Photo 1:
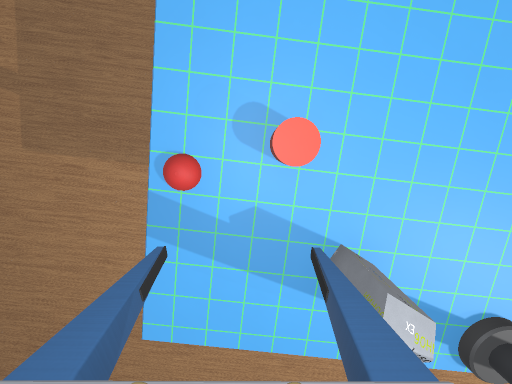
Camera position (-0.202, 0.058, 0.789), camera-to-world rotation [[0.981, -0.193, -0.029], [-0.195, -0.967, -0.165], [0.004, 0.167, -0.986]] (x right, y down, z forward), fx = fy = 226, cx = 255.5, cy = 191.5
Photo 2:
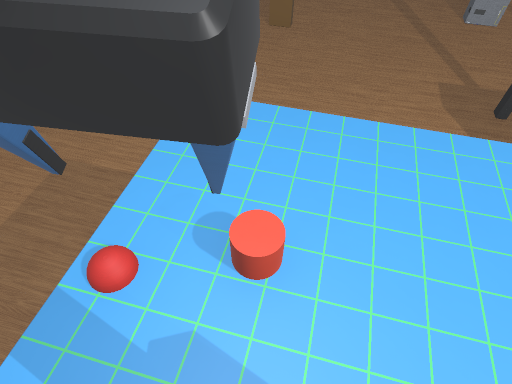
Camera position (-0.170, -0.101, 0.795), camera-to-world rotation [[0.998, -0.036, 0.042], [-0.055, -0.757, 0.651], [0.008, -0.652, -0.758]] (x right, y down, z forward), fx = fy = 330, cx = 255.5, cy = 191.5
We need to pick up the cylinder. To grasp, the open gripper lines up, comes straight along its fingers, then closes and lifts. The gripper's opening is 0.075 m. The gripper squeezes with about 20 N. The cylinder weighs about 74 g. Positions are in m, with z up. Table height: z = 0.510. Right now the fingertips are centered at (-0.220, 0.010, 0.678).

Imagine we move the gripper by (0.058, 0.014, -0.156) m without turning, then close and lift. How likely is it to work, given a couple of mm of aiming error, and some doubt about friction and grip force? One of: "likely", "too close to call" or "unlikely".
unlikely

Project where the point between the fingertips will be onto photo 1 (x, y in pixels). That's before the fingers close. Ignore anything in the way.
(293, 175)

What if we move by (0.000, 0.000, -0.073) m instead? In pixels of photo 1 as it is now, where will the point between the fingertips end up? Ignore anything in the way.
(245, 214)

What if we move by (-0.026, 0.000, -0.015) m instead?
(197, 248)

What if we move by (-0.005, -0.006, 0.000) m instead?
(232, 264)

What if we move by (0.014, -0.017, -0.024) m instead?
(268, 255)

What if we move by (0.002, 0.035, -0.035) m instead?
(235, 177)

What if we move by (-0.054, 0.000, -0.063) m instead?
(178, 230)
